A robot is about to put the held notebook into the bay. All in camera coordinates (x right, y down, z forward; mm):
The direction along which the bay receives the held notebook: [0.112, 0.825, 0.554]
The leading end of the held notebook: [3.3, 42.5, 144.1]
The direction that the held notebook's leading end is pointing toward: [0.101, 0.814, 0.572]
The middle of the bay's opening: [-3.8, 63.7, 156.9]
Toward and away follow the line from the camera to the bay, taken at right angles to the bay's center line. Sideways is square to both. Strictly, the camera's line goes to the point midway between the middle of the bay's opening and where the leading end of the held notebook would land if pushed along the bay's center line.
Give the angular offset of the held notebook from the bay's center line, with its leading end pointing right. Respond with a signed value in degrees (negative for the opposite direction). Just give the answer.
0
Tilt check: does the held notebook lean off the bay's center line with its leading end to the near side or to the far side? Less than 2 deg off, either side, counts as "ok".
ok
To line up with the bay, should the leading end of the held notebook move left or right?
left
